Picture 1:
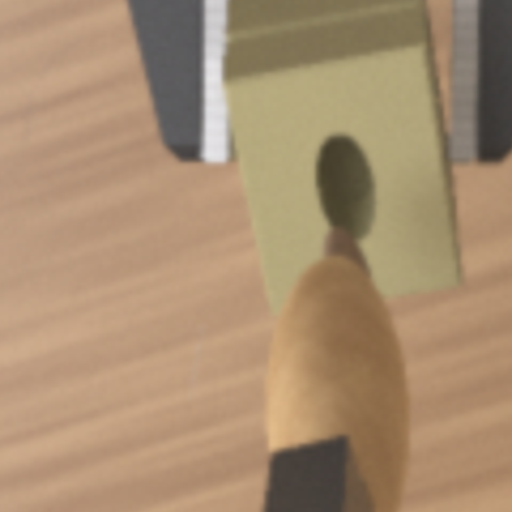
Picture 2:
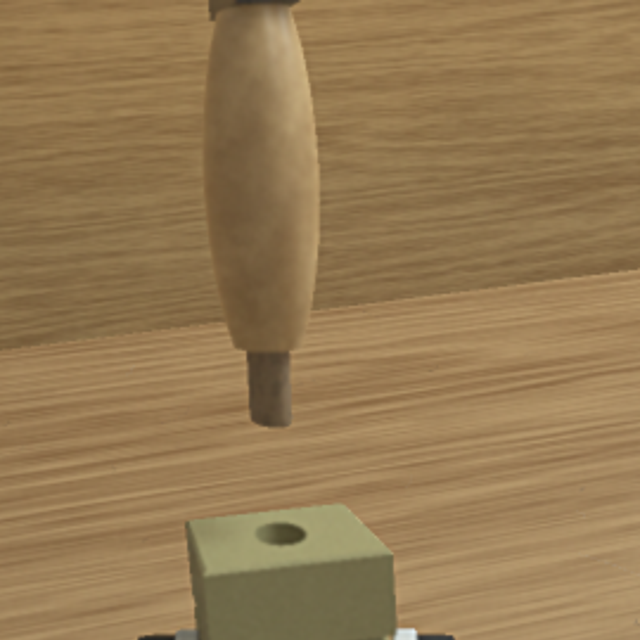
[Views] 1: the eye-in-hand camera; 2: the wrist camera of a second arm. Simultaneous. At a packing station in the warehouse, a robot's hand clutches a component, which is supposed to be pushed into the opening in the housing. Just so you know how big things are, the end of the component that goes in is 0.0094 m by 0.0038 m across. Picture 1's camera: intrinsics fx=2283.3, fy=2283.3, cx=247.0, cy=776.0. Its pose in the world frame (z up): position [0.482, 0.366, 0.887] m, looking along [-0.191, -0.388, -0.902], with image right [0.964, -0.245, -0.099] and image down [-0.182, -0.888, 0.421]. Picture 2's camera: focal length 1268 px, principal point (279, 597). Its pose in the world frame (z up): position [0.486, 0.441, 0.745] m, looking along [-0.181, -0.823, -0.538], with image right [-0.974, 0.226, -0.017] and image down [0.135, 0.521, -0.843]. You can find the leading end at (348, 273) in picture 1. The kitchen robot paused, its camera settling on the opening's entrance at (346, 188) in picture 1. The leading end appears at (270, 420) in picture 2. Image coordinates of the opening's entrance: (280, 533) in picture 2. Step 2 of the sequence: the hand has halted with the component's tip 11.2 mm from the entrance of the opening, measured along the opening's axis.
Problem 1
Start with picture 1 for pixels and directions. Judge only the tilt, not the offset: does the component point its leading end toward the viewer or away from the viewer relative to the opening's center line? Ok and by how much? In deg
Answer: 2 deg away

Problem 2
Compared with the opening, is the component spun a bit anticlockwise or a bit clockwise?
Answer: anticlockwise

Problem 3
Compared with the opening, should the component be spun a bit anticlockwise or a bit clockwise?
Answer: clockwise

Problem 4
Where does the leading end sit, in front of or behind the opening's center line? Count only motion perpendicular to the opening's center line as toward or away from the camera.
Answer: behind

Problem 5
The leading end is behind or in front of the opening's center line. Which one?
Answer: behind
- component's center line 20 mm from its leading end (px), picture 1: (340, 391)
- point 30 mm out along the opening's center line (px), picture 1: (349, 366)
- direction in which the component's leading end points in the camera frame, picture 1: [0.07, -0.64, 0.77]
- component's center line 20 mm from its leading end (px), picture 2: (261, 213)
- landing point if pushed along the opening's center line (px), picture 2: (280, 529)
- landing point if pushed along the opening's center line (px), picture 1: (347, 211)

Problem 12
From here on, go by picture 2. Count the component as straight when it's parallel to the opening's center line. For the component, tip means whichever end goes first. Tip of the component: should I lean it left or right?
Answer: Right.
